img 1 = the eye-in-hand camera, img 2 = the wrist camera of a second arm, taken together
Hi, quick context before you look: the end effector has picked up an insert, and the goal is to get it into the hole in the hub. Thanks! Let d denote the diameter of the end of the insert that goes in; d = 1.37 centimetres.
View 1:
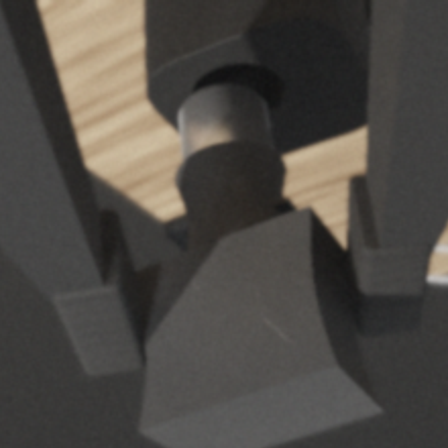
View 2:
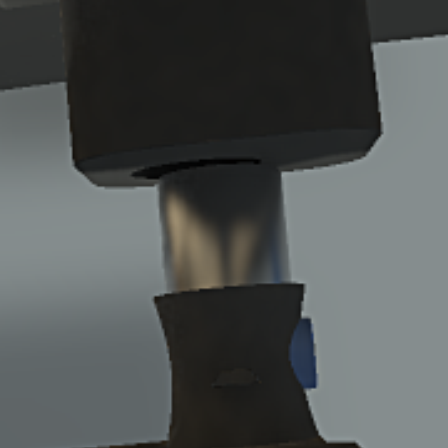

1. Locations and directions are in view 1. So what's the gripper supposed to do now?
Swing the insert's rear end 2° farther from the camera, pivoting on its tip. Move the insert 2.6 mm right and 3.6 mm closer to the camera. Then slide it straight in.
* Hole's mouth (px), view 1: (238, 93)
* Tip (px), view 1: (222, 111)
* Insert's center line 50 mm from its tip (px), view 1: (260, 400)
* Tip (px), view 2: (218, 174)
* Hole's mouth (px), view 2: (196, 168)
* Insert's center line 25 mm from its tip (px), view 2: (239, 404)
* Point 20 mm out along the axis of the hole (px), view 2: (216, 356)
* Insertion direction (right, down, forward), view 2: [-0.11, -0.99, 0.07]
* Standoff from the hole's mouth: 0.5 mm
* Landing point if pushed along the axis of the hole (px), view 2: (218, 170)
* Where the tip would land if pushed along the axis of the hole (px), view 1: (222, 109)
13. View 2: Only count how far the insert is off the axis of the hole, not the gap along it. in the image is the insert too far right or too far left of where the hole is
too far right
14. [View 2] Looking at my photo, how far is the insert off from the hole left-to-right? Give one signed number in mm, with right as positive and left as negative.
+2.3 mm
